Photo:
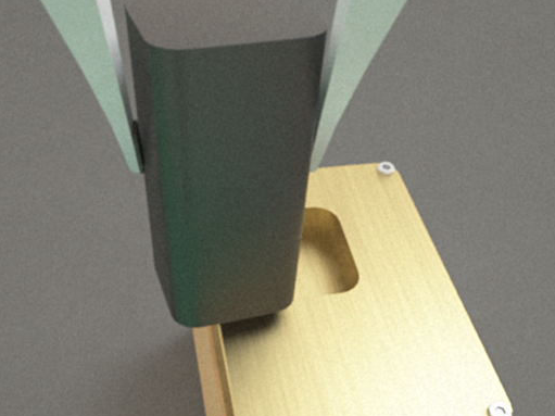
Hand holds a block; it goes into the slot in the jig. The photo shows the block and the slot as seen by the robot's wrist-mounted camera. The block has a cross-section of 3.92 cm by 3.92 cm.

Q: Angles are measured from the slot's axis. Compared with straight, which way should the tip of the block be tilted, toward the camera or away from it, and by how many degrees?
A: Away from the camera, 11°
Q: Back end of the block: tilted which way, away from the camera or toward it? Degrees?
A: Away from the camera, 11°
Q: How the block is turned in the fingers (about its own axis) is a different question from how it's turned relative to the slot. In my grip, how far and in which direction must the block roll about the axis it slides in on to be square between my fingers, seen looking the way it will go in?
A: 17° clockwise
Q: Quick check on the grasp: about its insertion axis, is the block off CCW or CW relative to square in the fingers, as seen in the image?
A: CCW
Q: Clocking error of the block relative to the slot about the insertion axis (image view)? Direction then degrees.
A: CCW 8 deg
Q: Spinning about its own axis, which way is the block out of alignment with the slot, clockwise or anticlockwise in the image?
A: It's out anticlockwise.
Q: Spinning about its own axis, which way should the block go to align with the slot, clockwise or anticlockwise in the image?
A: It should go clockwise.
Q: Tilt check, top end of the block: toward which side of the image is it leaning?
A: Left
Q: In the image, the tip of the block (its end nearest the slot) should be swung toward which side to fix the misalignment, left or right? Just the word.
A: left
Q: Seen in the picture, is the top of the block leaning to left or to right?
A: left
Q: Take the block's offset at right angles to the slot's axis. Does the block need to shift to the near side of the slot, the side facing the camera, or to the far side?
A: far
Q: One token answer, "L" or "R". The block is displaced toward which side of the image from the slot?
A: L
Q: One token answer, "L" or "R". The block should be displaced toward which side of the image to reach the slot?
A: R
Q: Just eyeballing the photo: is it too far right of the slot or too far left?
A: It's too far left.
